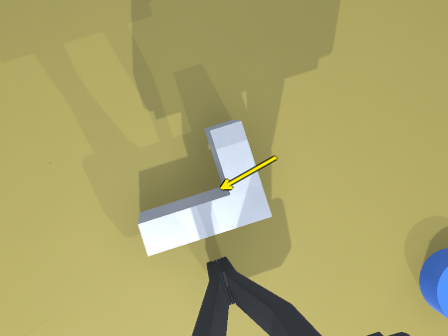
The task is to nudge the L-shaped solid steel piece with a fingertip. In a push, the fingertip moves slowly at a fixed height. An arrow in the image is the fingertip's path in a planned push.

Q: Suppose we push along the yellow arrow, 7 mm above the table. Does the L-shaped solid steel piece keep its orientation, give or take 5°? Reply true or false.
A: true
